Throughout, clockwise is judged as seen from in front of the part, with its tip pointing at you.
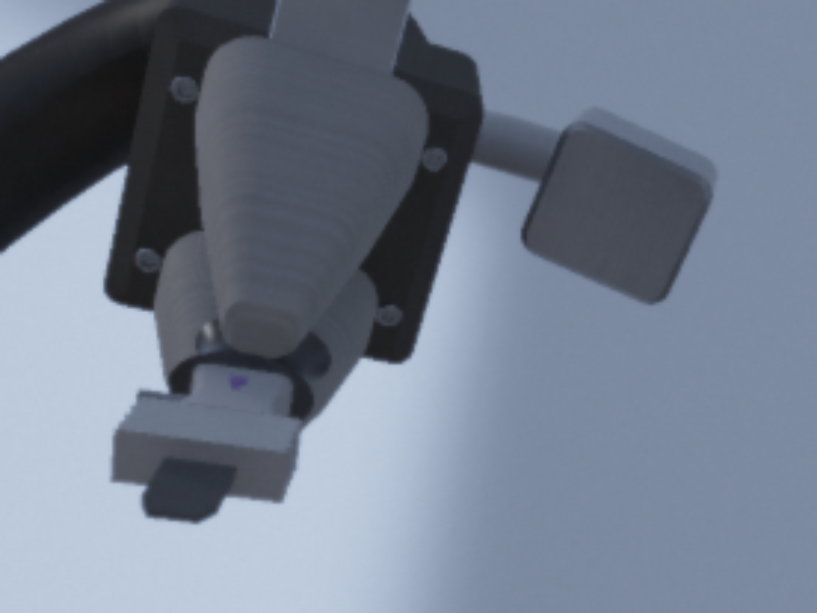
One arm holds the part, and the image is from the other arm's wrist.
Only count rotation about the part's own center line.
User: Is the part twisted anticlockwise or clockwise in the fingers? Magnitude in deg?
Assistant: anticlockwise, 7°
